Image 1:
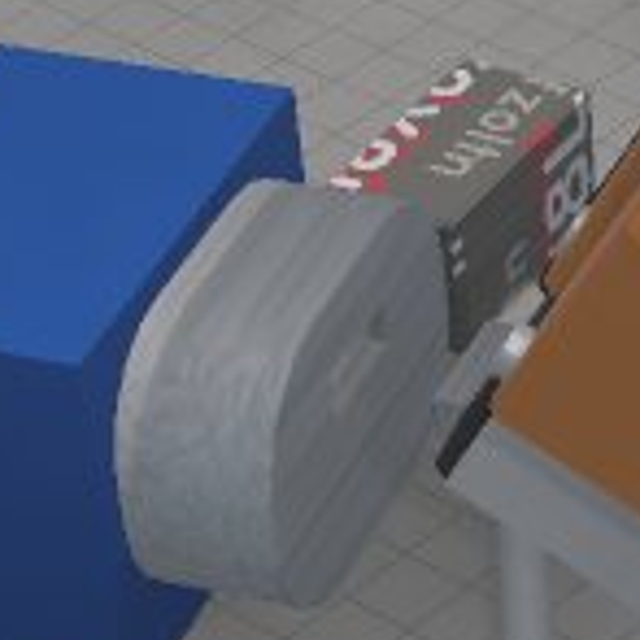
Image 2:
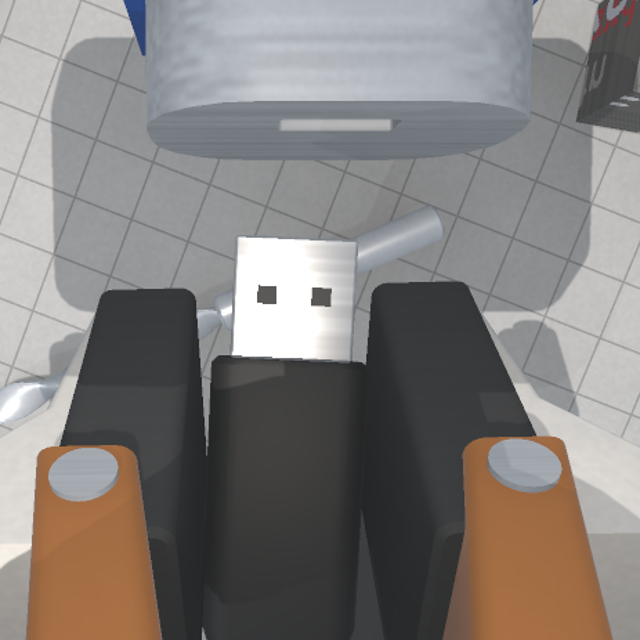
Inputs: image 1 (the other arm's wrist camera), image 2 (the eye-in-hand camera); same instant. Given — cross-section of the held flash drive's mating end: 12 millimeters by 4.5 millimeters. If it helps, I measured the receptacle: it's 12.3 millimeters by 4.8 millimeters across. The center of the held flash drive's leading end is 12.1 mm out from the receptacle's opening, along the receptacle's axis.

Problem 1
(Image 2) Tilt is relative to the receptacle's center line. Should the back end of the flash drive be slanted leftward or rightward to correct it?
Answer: It should be slanted rightward.
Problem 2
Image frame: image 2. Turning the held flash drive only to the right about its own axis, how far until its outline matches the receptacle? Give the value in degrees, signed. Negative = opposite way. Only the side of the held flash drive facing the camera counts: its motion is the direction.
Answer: +2
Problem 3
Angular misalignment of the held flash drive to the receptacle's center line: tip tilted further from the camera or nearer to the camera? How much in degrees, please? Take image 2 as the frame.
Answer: Further, 1°
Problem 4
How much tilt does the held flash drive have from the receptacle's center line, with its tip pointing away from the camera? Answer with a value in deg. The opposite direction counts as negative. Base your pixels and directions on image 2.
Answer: +1
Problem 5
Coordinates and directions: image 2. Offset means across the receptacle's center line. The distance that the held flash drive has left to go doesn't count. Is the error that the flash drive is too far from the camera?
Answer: No
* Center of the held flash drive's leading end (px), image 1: x=461, y=378
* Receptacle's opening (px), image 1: x=359, y=361
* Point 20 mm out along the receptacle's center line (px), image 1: x=567, y=397
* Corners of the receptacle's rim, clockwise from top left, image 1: x=382, y=301, x=387, y=344, x=335, y=422, x=330, y=378
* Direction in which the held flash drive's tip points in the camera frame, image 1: [-0.91, -0.22, 0.35]
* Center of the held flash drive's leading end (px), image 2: x=295, y=239
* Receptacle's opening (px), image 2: x=338, y=125
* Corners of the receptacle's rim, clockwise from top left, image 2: x=280, y=119, x=402, y=119, x=392, y=130, x=277, y=130
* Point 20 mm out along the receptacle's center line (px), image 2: x=336, y=318
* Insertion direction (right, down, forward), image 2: [0.00, -1.00, -0.07]
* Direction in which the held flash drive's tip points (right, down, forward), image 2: [0.05, -1.00, -0.05]
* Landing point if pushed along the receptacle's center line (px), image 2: x=296, y=116
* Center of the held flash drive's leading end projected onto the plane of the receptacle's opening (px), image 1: x=334, y=355
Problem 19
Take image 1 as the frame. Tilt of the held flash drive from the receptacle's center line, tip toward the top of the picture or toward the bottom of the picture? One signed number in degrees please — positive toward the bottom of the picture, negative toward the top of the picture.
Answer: -1
